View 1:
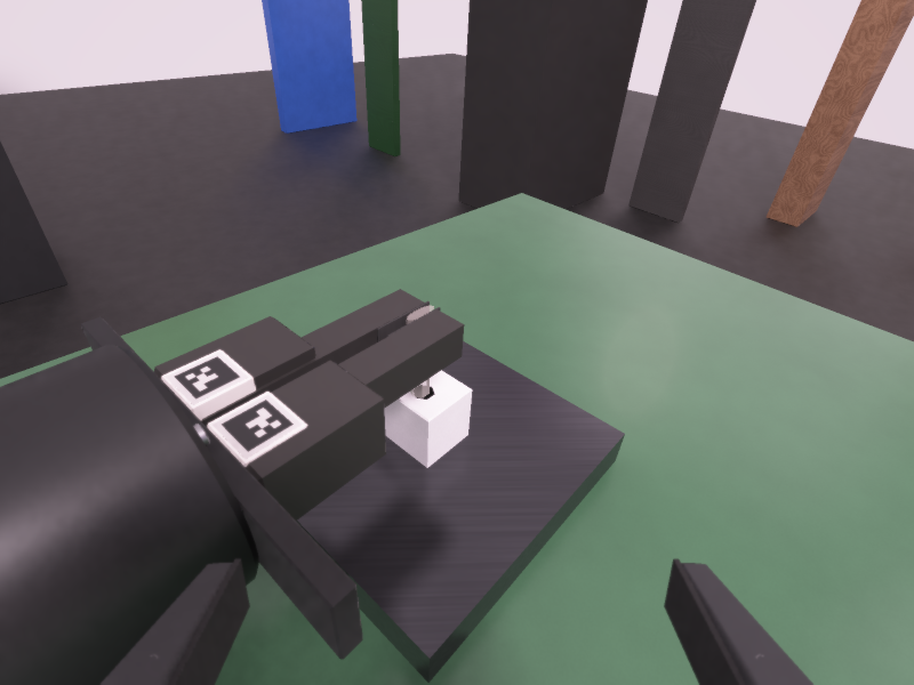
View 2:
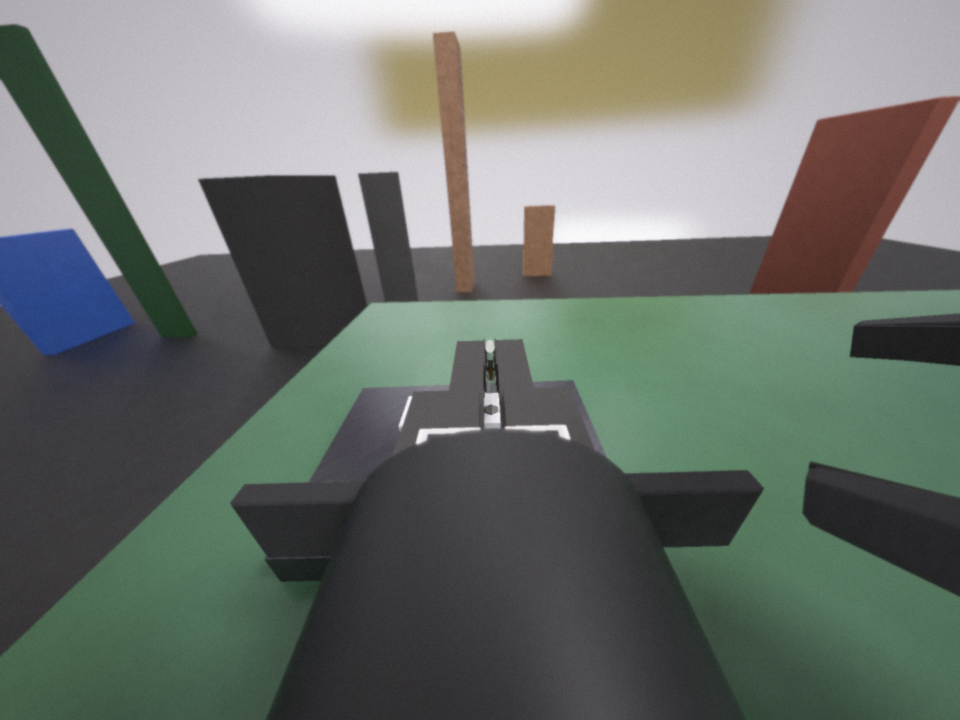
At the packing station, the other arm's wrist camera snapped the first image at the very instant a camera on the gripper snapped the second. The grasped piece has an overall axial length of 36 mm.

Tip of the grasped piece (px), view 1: (419, 391)
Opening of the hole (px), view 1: (423, 392)
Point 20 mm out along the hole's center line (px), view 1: (424, 351)
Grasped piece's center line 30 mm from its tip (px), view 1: (420, 328)
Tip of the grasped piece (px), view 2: (492, 409)
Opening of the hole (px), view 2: (491, 409)
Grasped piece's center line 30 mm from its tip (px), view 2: (490, 358)
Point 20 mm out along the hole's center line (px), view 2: (489, 377)
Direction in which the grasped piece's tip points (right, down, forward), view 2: [0.03, 0.86, 0.51]
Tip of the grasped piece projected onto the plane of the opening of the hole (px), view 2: (492, 413)
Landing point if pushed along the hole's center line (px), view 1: (419, 396)
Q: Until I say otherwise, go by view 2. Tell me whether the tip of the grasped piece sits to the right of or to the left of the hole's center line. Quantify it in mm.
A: Right, 0.5 mm
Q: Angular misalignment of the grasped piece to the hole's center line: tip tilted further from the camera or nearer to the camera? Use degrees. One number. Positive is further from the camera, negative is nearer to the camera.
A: 0
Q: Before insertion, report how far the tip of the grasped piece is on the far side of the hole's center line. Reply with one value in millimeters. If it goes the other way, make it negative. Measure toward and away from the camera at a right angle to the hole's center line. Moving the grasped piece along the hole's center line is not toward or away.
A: -3.0
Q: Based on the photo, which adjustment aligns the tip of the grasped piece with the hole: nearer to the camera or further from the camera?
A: Further
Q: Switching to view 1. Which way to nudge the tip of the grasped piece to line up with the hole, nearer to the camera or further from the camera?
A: Further
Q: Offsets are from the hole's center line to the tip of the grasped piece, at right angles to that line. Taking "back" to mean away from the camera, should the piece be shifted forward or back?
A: back
